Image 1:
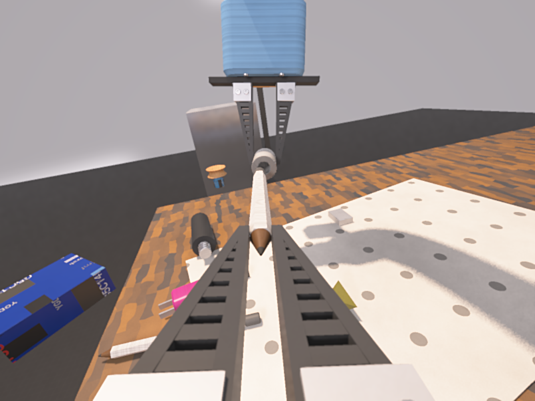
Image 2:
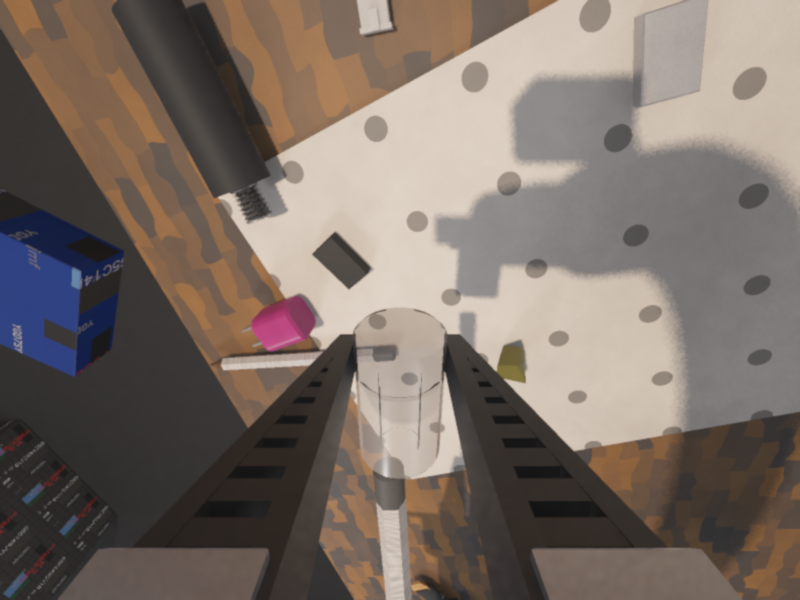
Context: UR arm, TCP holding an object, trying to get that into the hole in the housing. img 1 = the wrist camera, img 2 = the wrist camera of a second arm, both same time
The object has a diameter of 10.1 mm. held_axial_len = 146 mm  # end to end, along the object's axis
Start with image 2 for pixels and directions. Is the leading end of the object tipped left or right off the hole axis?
left
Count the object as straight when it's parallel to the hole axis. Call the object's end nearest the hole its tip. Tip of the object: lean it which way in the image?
Right
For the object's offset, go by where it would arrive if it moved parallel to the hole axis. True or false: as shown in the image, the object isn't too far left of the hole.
False
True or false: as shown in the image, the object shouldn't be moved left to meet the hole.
True
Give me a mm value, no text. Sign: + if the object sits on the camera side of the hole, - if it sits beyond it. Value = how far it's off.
-1.4
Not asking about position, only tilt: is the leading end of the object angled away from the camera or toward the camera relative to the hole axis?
away
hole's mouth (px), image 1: (263, 168)
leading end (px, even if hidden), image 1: (259, 172)
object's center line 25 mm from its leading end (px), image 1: (259, 178)
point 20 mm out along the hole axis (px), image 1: (263, 173)
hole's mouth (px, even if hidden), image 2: (400, 444)
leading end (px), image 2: (388, 466)
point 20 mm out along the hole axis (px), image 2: (400, 487)
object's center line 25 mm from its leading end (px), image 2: (392, 519)
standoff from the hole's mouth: 11.4 mm
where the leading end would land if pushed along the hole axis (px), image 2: (387, 441)
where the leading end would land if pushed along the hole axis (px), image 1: (260, 169)
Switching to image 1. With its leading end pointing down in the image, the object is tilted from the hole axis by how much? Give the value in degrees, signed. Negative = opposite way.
+4.2
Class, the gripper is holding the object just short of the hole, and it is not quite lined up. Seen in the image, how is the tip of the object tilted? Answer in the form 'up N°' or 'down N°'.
down 4.2°
